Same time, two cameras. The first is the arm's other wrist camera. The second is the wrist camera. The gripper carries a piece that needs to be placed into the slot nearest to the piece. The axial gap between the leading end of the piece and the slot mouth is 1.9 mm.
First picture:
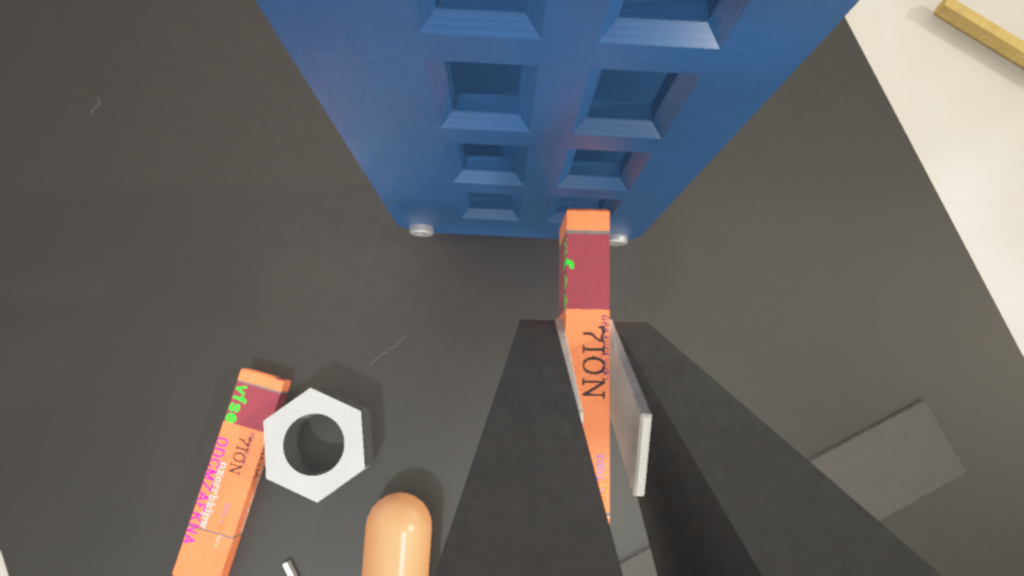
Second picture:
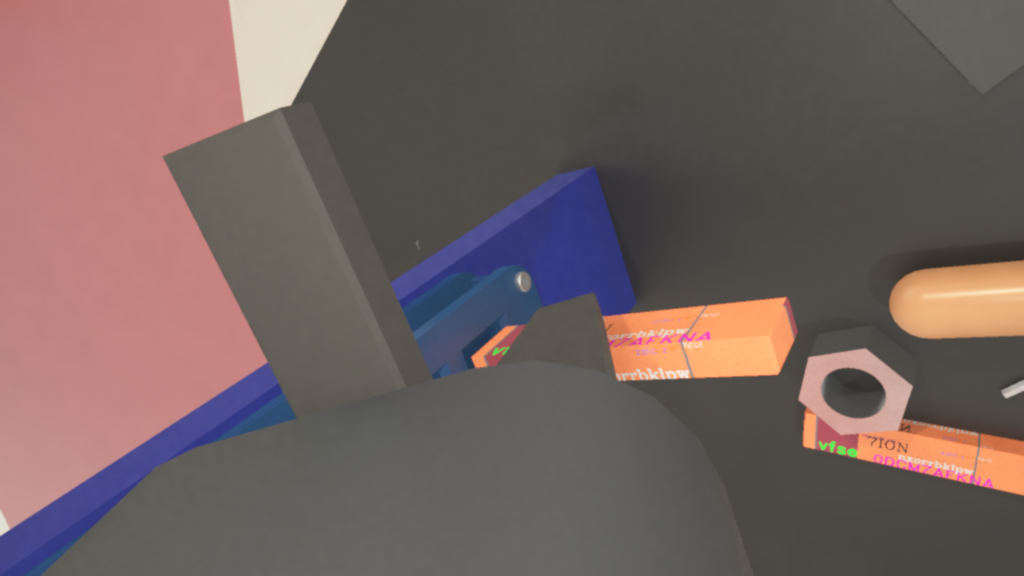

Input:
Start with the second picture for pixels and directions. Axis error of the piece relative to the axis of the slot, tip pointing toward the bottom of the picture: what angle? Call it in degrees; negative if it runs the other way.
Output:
+1
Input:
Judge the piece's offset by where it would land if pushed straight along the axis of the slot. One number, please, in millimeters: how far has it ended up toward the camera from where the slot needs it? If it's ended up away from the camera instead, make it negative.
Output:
+2.0 mm
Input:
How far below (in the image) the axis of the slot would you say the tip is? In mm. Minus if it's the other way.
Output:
+0.9
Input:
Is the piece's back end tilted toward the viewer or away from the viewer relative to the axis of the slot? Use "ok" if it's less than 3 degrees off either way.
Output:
ok
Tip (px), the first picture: (583, 218)
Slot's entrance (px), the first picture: (581, 211)
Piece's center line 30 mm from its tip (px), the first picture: (582, 372)
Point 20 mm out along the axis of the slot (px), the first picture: (578, 311)
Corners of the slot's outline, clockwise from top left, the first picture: (563, 199), (610, 202), (598, 222), (556, 220)
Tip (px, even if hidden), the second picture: (493, 355)
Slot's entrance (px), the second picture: (492, 351)
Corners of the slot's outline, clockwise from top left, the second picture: (467, 352), (504, 321), (515, 351), (480, 384)
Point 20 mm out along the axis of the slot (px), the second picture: (557, 348)
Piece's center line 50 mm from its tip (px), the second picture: (678, 342)
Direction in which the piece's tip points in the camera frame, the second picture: [-0.78, 0.11, 0.62]
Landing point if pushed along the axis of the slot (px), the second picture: (487, 355)
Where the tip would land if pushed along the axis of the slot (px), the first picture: (583, 209)
